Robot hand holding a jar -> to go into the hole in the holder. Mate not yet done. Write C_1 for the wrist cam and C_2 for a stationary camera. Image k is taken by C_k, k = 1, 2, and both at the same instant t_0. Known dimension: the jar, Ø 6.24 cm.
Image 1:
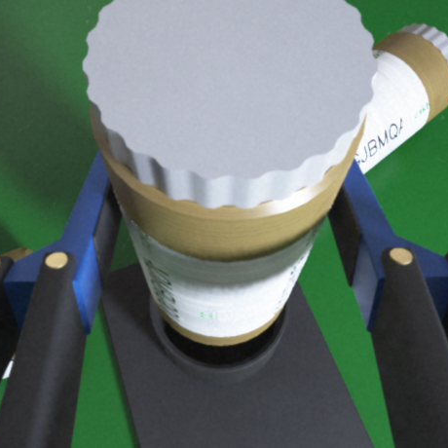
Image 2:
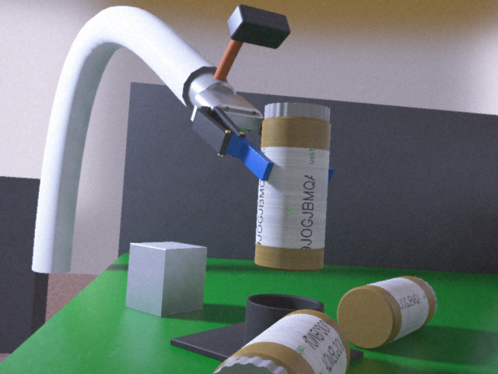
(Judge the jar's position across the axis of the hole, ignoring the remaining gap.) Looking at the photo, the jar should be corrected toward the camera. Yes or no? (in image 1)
Yes
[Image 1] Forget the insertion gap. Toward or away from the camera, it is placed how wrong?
Too far away from the camera
